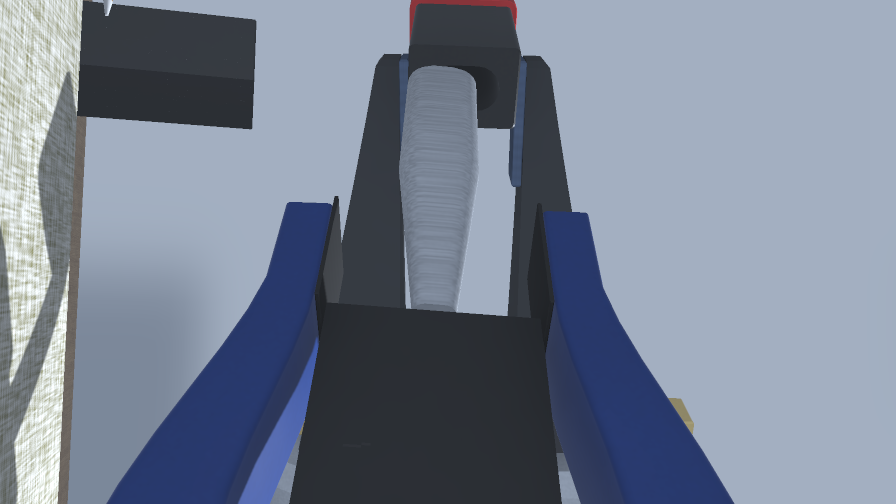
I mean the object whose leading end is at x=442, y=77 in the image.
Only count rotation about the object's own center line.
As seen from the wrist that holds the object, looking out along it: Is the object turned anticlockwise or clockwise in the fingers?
Clockwise

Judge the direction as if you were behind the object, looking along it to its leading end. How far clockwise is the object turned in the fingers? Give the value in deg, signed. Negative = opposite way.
3

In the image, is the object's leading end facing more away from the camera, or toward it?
Away

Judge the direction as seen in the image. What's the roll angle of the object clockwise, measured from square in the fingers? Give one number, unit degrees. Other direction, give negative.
3
